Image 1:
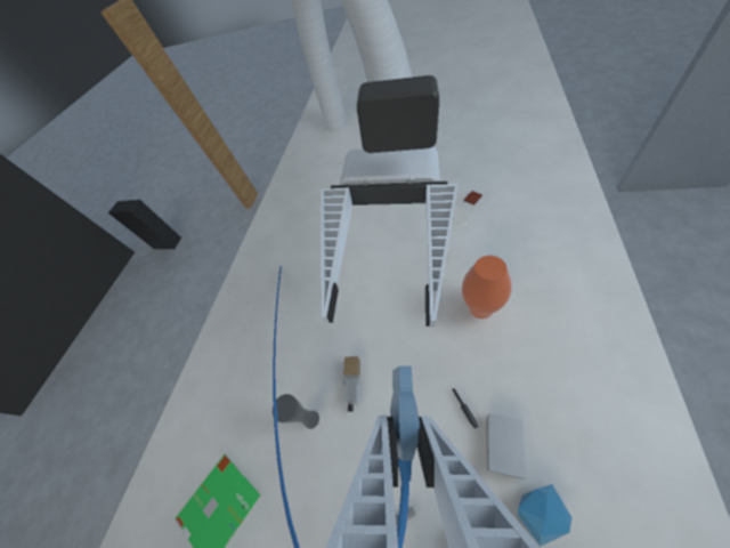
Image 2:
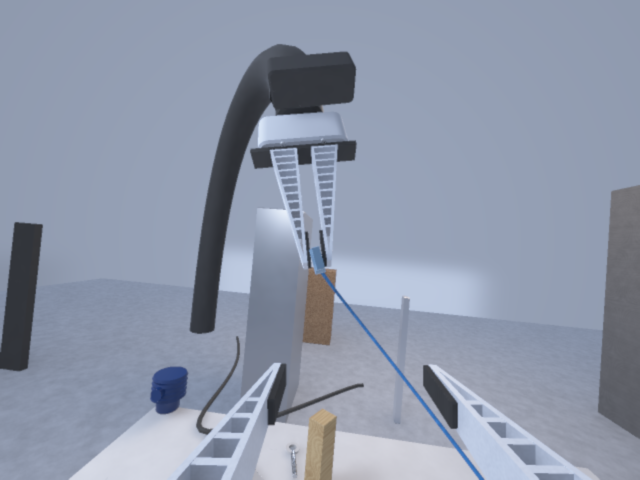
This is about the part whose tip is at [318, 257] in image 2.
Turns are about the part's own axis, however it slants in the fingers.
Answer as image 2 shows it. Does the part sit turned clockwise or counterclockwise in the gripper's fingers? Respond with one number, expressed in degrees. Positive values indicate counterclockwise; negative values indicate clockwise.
9
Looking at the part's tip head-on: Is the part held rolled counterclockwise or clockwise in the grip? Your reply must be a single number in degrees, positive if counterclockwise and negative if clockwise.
9
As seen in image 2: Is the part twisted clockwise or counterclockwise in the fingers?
counterclockwise
